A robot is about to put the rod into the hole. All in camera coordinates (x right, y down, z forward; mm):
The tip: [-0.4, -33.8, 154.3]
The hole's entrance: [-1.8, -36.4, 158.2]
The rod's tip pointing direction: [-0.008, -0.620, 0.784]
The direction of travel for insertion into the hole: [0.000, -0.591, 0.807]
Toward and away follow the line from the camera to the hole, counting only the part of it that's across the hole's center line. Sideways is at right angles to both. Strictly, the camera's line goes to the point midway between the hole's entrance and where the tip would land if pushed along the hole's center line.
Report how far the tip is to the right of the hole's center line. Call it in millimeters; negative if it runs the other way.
1

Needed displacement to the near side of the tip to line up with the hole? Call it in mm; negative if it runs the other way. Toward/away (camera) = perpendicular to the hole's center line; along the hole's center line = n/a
0

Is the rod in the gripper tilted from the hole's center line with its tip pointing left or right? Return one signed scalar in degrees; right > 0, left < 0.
0
